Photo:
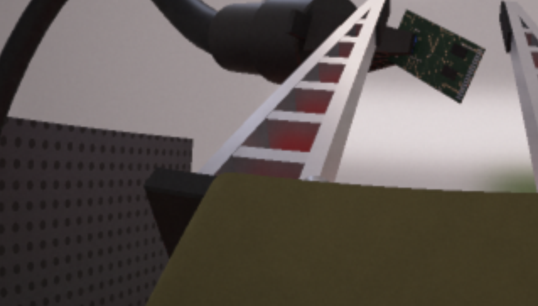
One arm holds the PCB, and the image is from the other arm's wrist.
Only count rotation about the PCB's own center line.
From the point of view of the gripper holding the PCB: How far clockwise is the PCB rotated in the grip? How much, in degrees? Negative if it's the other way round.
7.3

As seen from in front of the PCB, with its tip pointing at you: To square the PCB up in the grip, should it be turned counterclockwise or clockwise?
Clockwise
